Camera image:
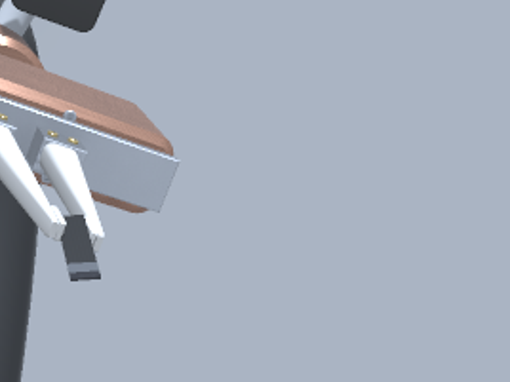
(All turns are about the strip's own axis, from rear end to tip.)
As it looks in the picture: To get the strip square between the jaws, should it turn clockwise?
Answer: Yes
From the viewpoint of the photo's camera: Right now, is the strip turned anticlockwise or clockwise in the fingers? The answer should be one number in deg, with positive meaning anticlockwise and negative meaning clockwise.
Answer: 24
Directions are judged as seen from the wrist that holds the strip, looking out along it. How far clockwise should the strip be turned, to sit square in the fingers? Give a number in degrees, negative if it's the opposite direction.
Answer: -24
